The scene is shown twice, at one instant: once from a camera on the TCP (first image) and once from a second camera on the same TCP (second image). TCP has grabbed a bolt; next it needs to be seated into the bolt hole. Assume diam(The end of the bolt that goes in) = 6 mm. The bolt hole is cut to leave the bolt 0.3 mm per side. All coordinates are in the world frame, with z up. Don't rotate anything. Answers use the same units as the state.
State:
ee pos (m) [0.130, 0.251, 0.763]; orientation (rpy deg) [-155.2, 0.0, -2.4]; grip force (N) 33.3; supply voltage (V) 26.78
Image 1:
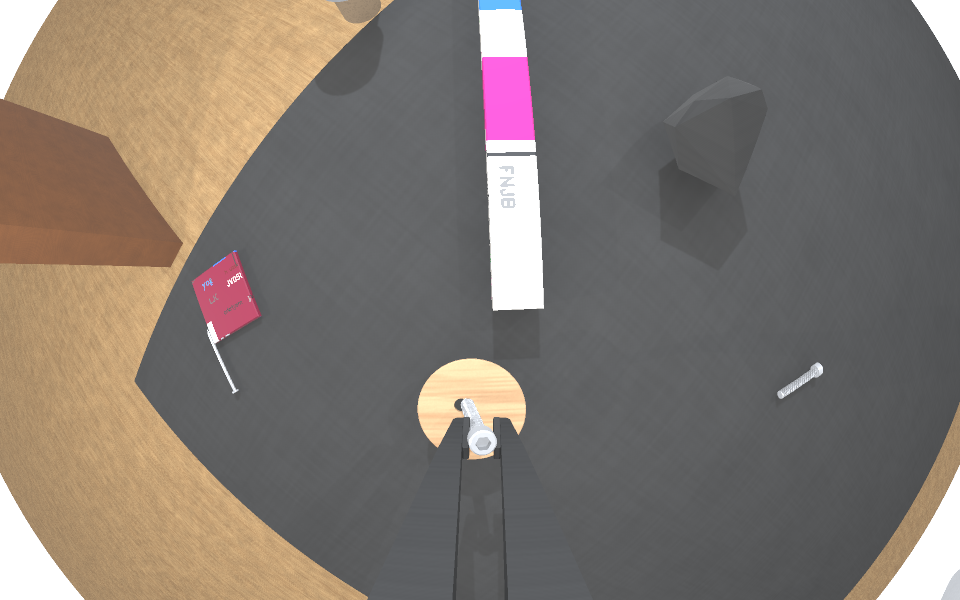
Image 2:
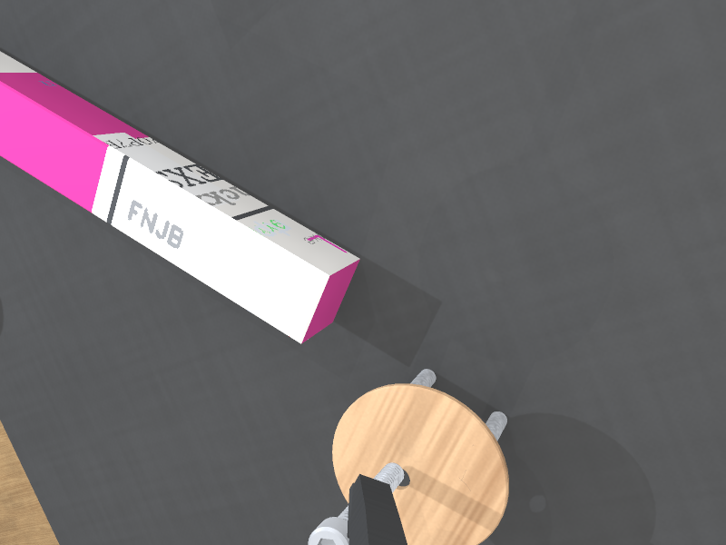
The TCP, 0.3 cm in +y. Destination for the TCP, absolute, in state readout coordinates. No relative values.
[0.130, 0.254, 0.763]
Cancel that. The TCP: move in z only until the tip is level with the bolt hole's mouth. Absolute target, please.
[0.130, 0.251, 0.760]
